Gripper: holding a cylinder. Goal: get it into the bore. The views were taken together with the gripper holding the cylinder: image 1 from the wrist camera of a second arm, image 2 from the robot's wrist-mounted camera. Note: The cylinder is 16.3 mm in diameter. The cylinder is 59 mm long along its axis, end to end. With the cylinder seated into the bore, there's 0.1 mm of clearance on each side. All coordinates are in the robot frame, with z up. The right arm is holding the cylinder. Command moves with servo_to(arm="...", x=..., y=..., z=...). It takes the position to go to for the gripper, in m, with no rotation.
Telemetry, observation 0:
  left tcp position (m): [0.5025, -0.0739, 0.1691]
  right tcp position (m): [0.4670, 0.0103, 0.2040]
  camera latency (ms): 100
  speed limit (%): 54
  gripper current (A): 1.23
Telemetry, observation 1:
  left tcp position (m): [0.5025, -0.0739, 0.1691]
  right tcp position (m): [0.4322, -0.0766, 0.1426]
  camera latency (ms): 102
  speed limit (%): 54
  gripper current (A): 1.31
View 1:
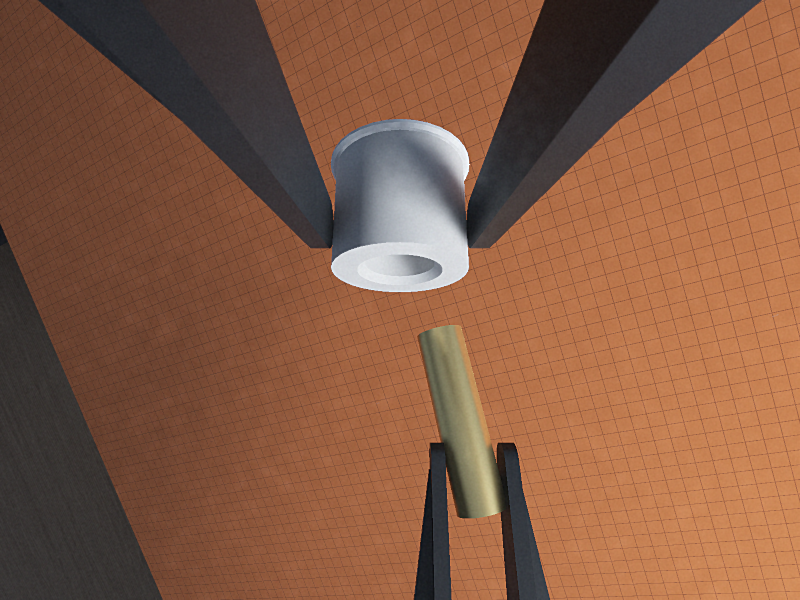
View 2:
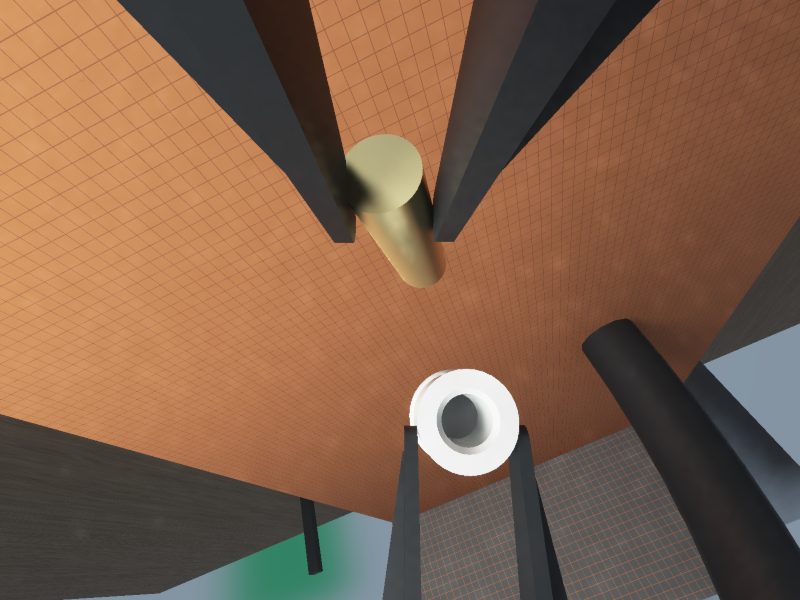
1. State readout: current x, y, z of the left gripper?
[0.5025, -0.0739, 0.1691]

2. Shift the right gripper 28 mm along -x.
servo_to(arm="right", x=0.4042, y=-0.0766, z=0.1426)
